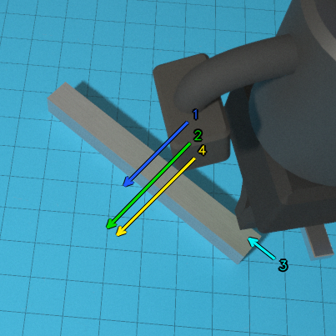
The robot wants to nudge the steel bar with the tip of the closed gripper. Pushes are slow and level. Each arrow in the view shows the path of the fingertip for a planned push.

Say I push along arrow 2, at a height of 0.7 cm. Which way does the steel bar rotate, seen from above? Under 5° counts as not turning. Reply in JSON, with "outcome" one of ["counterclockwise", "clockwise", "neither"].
{"outcome": "clockwise"}
